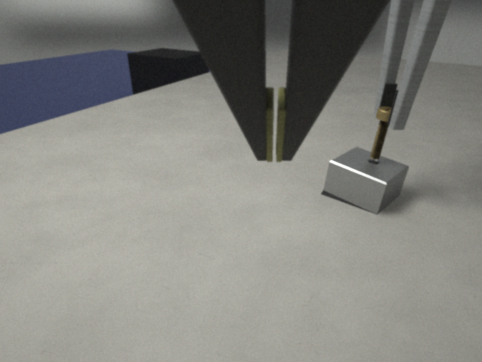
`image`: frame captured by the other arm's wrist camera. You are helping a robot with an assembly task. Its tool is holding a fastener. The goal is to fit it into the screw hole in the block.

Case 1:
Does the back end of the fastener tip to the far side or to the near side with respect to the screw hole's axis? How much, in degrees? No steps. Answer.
0°
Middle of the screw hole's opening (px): (373, 161)
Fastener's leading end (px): (374, 157)
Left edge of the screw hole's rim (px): (368, 160)
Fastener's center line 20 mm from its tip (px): (381, 134)
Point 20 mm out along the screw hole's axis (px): (380, 138)
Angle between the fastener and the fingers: 2°
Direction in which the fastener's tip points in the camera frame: [-0.10, 0.84, 0.54]
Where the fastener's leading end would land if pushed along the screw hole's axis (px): (373, 161)
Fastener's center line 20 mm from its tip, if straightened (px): (381, 134)
